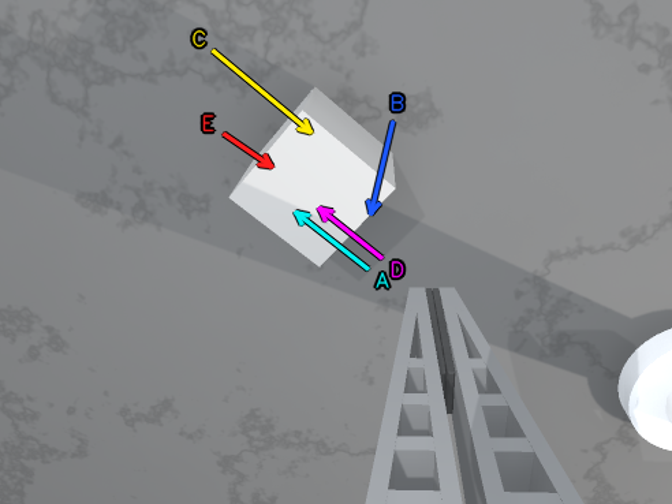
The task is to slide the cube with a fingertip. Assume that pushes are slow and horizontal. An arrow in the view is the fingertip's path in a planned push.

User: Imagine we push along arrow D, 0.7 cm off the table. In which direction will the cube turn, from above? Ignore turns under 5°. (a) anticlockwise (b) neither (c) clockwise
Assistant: c

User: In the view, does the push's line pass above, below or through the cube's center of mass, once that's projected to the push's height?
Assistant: Below it

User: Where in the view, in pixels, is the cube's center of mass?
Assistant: [317, 173]

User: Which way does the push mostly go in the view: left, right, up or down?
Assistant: left

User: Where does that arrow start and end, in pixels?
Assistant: From [381, 257] to [320, 209]
